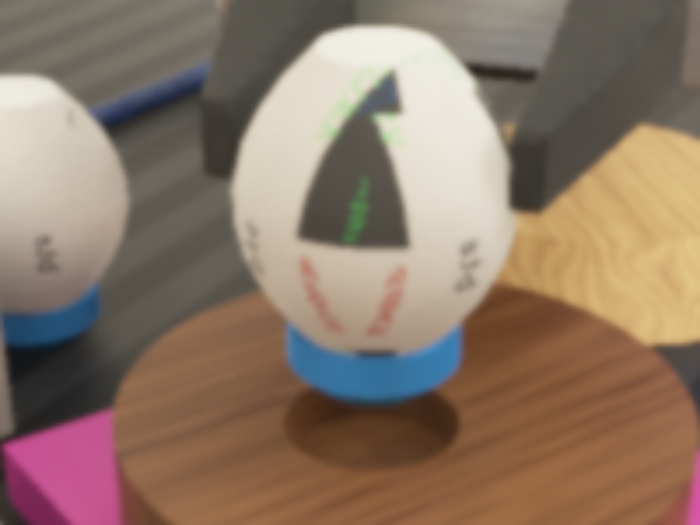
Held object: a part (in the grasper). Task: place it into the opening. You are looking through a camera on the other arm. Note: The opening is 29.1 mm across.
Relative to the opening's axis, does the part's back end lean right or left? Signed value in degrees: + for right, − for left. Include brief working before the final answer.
Tip at [373, 380]
50 mm back along its center line: [377, 85]
If it were straight, that would be at [377, 85]
The difference has a component of 0.4 px right
At about 6.87 px/mm, that's 0.4 / 6.87 = 0.1 mm
Its back end leans asin(0.1 / 50) = 0° that way
Answer: 0
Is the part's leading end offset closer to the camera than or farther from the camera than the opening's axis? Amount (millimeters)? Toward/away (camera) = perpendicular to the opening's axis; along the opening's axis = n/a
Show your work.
Tip at [373, 380], opening at [372, 421]
Gap along the axis ≈ 7.9 mm
Pushed straight in, it lands at [372, 421]
Its miss has a component of 0.1 px farther from the camera
Scale that way ≈ 3.29 px/mm
Offset = 0.1 / 3.29 = 0.0 mm
Answer: 0.0 mm
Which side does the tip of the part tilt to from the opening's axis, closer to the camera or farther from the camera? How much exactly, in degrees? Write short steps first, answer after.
If it were straight, the part would be seen about 59° from end-on
It's seen about 59° from end-on
Its back end leans 59 - 59 = 0°
Answer: 0°
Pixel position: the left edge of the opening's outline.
[283, 420]
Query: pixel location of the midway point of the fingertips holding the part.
[368, 158]
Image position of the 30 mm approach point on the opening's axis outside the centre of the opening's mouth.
[374, 257]
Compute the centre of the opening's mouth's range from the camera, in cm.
24.5 cm
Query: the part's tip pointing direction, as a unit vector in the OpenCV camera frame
[-0.02, 0.87, 0.49]
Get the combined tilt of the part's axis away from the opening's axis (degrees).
0
